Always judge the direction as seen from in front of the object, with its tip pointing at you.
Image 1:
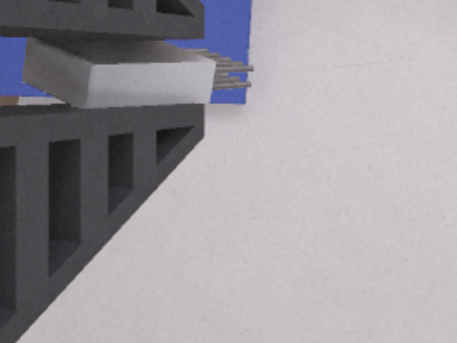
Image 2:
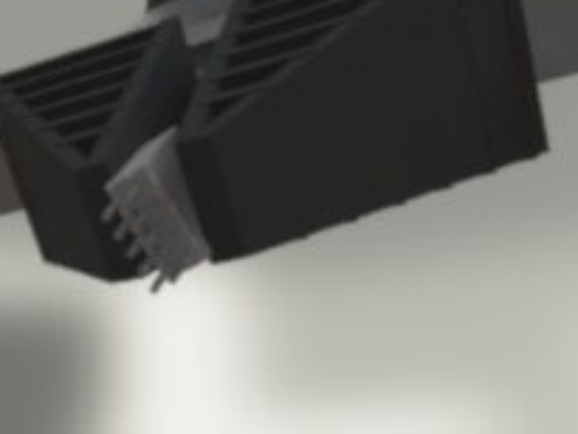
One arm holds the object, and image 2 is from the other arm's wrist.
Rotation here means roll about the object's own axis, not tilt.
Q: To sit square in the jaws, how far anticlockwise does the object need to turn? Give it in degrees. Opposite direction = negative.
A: -16

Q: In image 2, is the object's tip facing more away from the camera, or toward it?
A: toward

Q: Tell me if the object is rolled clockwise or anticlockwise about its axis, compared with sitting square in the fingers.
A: anticlockwise
